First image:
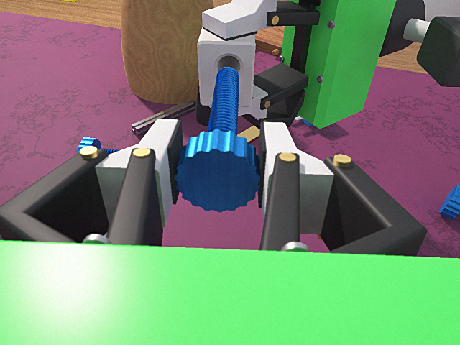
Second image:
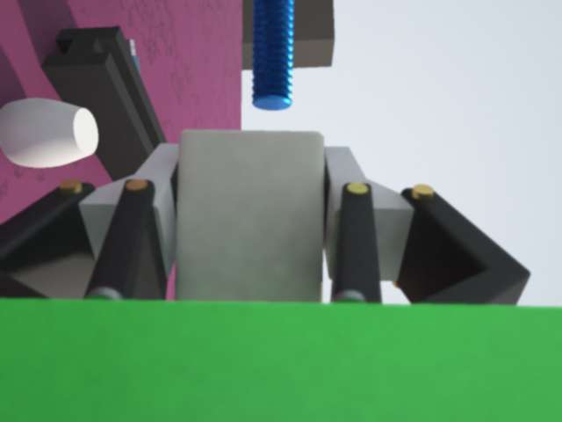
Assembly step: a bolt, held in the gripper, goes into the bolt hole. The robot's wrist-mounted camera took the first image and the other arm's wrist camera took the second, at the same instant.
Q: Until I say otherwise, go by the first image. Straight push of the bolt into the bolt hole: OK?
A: Yes. It's lined up and straight, so slide it straight in.
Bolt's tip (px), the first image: (227, 77)
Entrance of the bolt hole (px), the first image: (228, 68)
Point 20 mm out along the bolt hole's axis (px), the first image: (227, 86)
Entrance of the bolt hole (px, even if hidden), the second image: (271, 141)
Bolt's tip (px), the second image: (271, 105)
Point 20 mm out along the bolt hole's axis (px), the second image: (272, 72)
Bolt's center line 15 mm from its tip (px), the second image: (272, 54)
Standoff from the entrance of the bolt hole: 10.5 mm
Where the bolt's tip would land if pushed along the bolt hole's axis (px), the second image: (271, 141)
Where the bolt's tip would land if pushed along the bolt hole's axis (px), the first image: (228, 68)
